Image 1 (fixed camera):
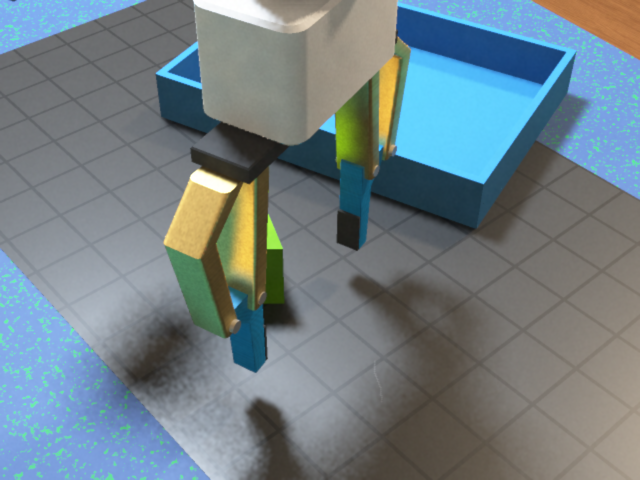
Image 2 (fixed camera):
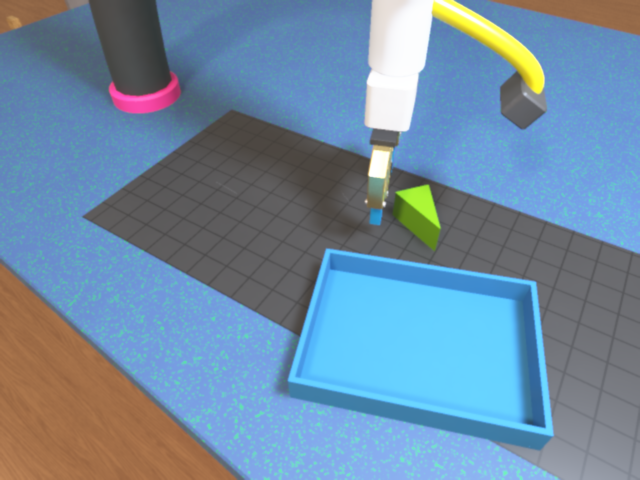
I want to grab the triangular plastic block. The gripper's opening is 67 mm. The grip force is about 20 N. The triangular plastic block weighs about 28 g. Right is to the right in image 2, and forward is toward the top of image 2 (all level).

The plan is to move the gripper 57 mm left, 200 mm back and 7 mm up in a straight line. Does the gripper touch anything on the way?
Yes
